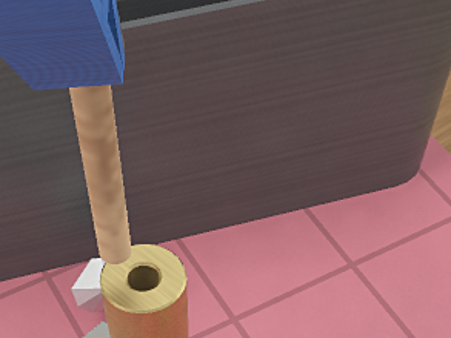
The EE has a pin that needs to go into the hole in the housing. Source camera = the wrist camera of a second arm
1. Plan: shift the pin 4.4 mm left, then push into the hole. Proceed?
Not yet. That move goes the wrong way. Move the pin 4.4 mm right. Then slide it straight in.
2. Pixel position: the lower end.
(115, 251)
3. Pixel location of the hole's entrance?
(143, 276)
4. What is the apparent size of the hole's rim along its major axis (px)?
33
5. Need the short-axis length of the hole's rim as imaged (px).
26
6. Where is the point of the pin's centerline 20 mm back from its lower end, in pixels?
(102, 170)
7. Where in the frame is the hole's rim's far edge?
(141, 263)
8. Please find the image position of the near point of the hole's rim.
(144, 289)
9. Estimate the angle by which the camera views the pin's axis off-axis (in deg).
40
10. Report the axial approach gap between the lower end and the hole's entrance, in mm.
7.6
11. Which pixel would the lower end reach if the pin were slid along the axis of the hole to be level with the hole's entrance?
(119, 277)
